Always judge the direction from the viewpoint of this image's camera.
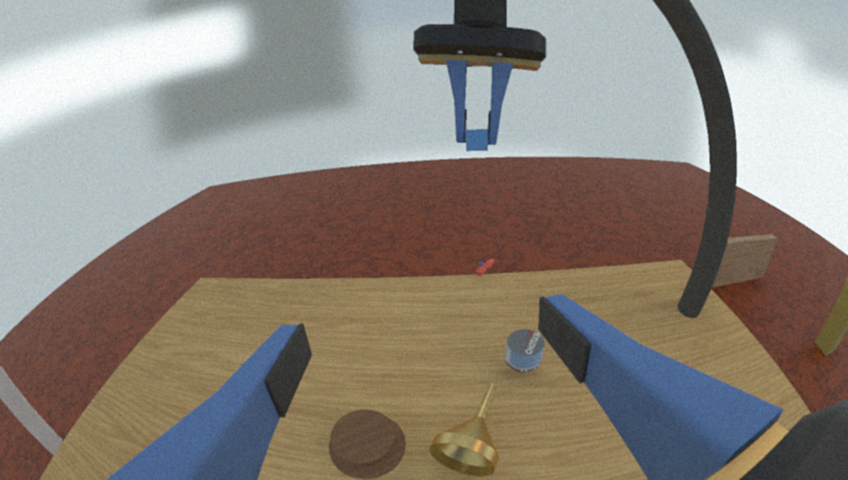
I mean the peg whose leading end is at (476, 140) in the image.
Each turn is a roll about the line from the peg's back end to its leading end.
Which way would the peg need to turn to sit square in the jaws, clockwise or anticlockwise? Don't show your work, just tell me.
clockwise
